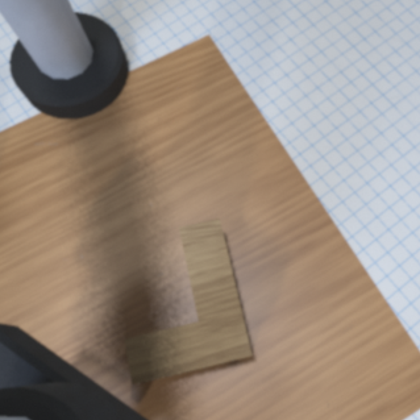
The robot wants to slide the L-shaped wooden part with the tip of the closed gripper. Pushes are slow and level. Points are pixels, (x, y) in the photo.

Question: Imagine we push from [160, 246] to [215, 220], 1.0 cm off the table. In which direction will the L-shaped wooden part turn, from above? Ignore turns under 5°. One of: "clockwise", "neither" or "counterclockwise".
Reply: clockwise
